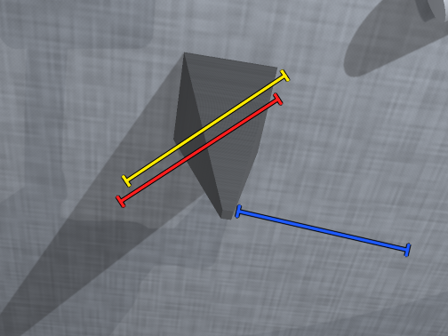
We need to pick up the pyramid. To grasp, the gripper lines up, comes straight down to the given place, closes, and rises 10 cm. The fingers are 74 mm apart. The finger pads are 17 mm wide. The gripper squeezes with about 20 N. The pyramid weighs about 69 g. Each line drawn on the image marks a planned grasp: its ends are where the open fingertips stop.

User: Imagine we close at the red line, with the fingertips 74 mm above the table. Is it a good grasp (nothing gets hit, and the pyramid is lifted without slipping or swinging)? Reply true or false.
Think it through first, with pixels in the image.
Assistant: Open fingertips: [120, 201] and [278, 99]
Way in: clear.
The fingers overlap it by 12 mm from their tips.
They only catch its edge, so the first finger pushes it aside.
Answer: false
